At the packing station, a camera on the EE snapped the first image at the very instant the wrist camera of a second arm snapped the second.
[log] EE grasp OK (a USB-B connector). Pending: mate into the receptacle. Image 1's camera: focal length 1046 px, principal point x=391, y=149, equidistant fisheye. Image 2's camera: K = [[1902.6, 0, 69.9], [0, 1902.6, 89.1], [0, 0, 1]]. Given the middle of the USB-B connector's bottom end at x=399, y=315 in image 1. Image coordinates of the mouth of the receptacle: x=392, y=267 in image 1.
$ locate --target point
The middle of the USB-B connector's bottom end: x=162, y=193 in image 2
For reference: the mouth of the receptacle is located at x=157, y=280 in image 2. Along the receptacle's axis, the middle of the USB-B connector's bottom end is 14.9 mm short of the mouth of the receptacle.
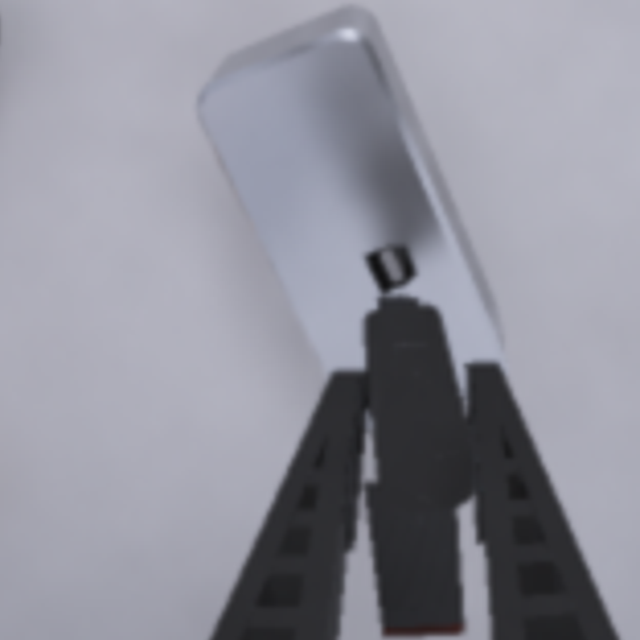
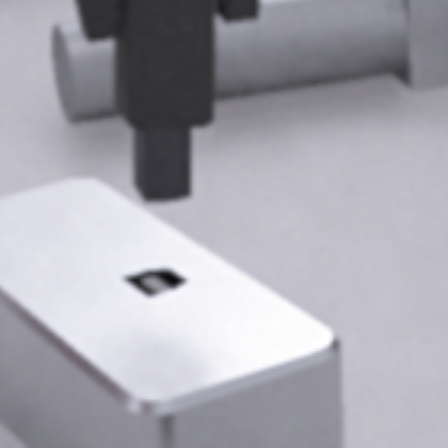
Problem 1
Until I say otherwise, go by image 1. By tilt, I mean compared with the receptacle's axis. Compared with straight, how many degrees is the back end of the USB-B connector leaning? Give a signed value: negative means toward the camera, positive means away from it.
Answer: -3°

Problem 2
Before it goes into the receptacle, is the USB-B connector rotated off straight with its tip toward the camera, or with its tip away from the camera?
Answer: It's rotated with its tip away from the camera.

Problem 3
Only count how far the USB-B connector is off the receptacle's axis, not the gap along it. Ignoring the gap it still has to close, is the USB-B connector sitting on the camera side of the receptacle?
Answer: No

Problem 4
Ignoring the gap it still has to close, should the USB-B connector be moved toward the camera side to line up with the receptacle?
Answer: Yes

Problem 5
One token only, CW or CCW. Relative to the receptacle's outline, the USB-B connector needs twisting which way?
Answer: CCW

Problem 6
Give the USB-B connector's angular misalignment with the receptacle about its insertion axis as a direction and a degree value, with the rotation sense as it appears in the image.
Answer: clockwise 18 deg

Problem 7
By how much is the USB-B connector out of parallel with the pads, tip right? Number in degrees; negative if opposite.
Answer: -5

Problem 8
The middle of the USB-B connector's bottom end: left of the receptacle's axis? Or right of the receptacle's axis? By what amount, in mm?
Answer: 1.5 mm right

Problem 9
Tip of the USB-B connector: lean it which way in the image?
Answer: Right

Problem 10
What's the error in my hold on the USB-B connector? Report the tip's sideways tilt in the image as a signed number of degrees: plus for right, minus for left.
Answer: -4°

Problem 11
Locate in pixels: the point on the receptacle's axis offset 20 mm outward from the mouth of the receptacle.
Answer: x=390, y=318

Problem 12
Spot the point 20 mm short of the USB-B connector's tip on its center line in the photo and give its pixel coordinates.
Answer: x=408, y=368

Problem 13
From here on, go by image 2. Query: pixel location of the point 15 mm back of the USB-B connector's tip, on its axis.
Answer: x=163, y=95

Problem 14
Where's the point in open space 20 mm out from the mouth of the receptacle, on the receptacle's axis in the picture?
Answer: x=148, y=157

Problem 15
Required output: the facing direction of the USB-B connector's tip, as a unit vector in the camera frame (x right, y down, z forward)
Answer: [0.00, 0.96, 0.28]

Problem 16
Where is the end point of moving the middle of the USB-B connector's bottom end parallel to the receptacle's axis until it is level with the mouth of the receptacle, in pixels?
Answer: x=168, y=285

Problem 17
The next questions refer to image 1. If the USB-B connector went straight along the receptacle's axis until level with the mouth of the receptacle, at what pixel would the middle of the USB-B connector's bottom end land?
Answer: x=400, y=277

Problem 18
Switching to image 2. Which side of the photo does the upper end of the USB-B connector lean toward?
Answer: The right.

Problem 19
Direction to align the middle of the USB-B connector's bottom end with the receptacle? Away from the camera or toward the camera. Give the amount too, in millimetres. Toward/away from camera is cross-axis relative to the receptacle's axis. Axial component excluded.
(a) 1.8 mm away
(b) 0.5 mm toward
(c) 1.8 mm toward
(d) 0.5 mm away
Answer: a
